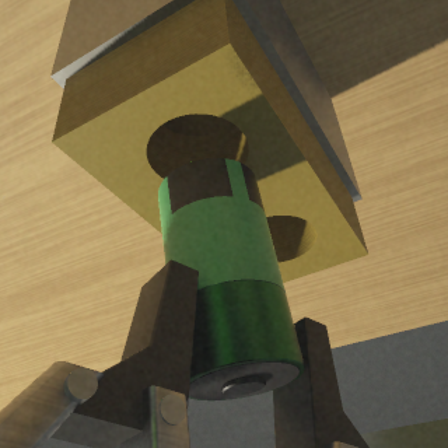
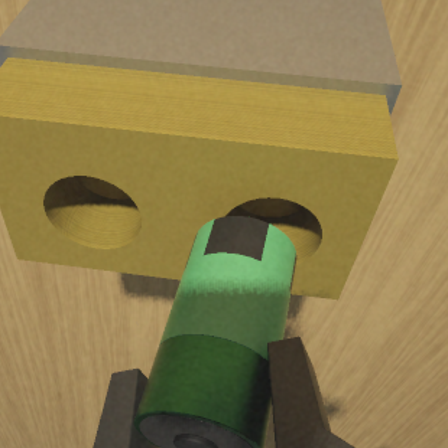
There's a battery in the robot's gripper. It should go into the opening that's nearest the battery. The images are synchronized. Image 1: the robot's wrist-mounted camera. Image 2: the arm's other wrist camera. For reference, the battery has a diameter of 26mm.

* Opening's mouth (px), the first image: (197, 153)
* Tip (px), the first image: (207, 190)
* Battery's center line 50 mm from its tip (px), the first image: (243, 382)
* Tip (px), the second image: (244, 251)
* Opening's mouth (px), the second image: (269, 236)
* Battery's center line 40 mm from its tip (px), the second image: (208, 396)
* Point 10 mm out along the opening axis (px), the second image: (268, 264)
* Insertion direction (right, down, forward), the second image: [0.14, -0.76, 0.64]
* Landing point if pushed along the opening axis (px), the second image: (246, 230)
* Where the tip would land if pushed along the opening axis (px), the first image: (206, 169)

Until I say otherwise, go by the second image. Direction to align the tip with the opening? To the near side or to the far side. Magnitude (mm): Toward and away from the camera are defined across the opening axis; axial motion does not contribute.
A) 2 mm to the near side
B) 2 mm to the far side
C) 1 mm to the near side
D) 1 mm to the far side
B

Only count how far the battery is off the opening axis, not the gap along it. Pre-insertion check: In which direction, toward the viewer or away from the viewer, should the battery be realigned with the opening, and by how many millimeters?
Away from the viewer, 2 mm

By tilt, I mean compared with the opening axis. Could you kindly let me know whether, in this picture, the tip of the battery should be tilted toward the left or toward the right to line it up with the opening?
The tip should be tilted toward the left.

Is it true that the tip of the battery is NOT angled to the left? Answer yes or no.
yes

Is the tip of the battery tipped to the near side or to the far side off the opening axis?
Near side

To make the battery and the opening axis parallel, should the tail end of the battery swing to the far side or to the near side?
Near side

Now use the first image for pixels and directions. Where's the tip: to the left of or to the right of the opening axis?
Right

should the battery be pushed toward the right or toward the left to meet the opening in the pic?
toward the left
